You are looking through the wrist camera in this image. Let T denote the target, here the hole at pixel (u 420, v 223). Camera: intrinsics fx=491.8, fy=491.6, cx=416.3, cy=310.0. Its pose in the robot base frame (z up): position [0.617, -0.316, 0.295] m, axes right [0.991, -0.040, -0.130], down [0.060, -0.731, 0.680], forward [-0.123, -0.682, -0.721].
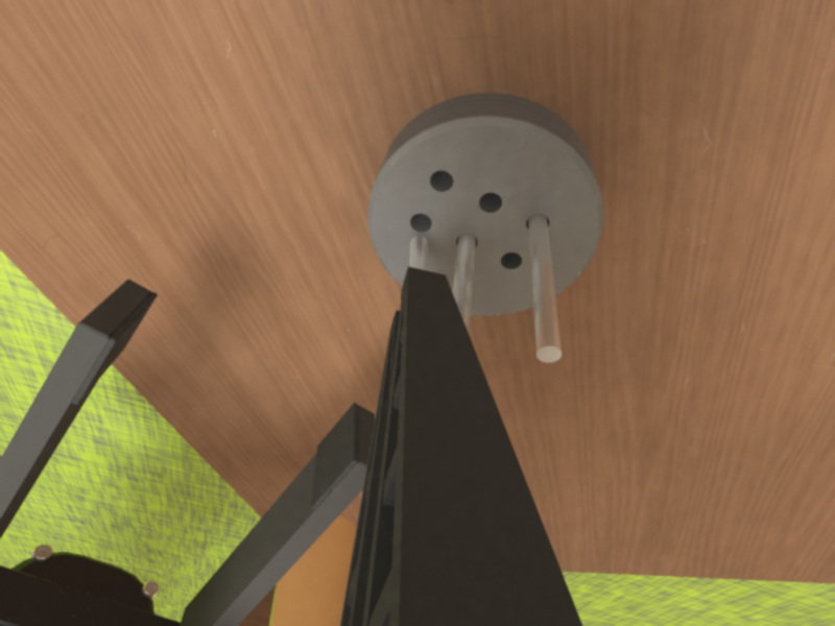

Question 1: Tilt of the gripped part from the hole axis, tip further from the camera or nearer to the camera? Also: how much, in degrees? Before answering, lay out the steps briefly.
If it were straight, the gripped part would be seen about 36° from end-on
It's seen about 25° from end-on
Its back end leans 36 - 25 = 11° nearer to the camera, so its tip points further from the camera
So: further, 11°
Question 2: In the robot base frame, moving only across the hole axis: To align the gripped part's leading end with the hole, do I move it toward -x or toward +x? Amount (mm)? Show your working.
Move to the right ≈ -0.6 mm, along [0.98, -0.22, 0.00]
Move further from the camera ≈ -4.8 mm, along [-0.22, -0.98, 0.00]
x: -0.6 × 0.98 + -4.8 × -0.22 = 0.5 mm
So: +x, 0.5 mm
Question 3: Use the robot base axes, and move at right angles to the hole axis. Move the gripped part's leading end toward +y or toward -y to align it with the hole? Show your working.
Move to the right ≈ -0.6 mm, along [0.98, -0.22, 0.00]
Move further from the camera ≈ -4.8 mm, along [-0.22, -0.98, 0.00]
y: -0.6 × -0.22 + -4.8 × -0.98 = 4.8 mm
So: +y
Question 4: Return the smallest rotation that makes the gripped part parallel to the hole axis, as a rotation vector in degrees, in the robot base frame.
[10, -8, 0]
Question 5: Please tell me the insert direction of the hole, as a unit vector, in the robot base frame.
[0.00, 0.00, -1.00]
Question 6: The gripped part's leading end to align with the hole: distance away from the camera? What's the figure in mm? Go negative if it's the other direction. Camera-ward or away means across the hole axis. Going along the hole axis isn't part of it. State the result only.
-4.8
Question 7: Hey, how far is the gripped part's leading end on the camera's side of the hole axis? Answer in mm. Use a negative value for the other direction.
-4.8
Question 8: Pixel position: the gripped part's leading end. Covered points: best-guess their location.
[418, 243]
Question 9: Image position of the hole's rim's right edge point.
[431, 225]
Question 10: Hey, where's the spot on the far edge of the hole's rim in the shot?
[418, 231]
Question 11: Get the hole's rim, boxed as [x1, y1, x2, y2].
[410, 213, 431, 232]
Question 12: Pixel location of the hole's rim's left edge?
[410, 220]
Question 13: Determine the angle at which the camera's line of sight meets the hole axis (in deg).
34°
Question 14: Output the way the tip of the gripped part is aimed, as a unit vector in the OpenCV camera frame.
[0.00, -0.54, 0.84]
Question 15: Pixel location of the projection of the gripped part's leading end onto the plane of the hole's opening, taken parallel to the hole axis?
[419, 239]
